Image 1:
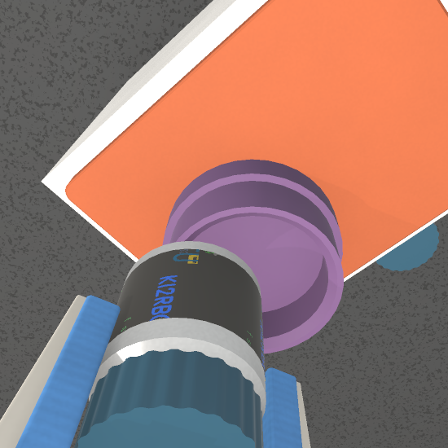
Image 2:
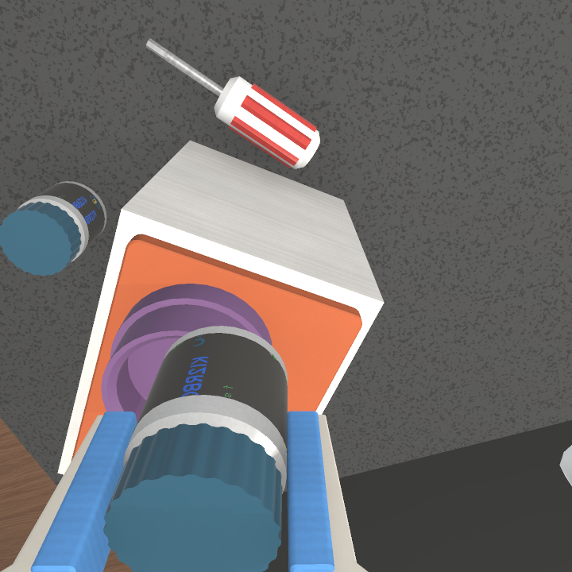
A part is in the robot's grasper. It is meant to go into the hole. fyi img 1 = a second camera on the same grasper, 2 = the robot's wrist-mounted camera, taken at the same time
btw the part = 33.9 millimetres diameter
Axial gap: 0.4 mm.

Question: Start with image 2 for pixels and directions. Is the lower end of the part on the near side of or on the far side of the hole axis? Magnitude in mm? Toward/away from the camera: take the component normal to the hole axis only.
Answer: 11.5 mm to the near side
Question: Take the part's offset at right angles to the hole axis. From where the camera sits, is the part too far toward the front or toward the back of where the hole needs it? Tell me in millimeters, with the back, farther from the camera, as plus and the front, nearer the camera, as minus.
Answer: -11.5 mm
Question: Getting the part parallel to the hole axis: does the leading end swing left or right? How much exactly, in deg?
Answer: 1° left
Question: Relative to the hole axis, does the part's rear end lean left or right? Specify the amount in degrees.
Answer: 1° left
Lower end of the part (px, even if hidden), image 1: x=193, y=293
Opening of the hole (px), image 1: x=253, y=286
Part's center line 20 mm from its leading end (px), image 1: x=185, y=352
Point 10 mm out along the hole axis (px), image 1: x=253, y=312
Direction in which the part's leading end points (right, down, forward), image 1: [-0.03, -0.47, 0.88]
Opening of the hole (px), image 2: x=183, y=399
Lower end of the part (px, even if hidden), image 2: x=225, y=375
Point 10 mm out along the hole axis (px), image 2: x=176, y=424
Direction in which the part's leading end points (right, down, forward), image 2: [0.01, -0.46, 0.89]
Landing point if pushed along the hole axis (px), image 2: x=225, y=374
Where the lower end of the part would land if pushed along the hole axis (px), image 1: x=193, y=292
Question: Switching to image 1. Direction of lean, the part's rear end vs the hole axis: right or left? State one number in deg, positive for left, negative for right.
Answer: -1
